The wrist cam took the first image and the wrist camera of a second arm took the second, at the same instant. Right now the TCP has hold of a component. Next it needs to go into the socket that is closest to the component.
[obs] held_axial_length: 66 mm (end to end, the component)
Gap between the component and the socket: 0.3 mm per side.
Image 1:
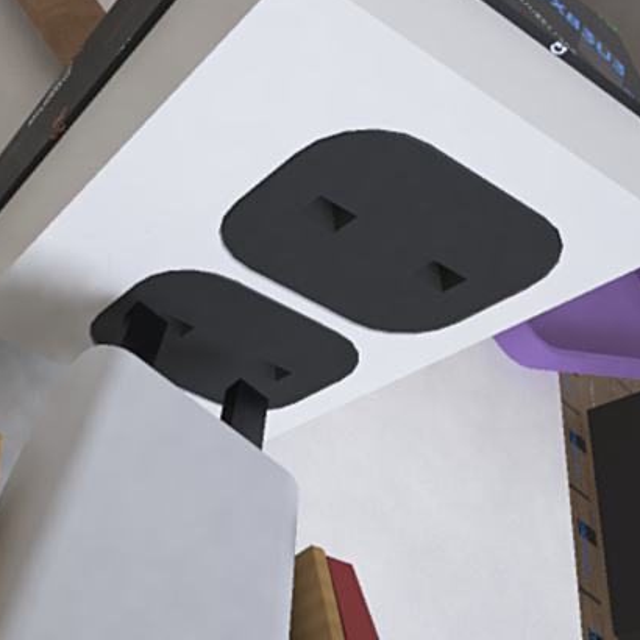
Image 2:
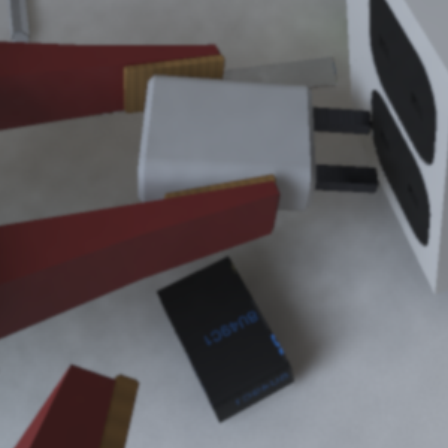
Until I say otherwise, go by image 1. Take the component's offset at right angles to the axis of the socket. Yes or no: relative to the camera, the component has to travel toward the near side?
No

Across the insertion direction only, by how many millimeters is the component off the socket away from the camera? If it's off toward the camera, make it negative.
-6.0 mm

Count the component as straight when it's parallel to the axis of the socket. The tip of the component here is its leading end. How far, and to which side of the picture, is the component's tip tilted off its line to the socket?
7° to the right

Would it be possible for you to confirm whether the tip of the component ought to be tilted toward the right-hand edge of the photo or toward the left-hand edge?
It ought to be tilted toward the left-hand edge.

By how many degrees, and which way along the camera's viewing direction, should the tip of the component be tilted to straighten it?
19° toward the camera

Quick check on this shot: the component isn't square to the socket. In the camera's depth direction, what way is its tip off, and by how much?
Away from the camera, 19°

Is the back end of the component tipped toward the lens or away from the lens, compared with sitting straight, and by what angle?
Toward the lens, 19°

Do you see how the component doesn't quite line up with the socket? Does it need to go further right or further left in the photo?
It needs to go further right.
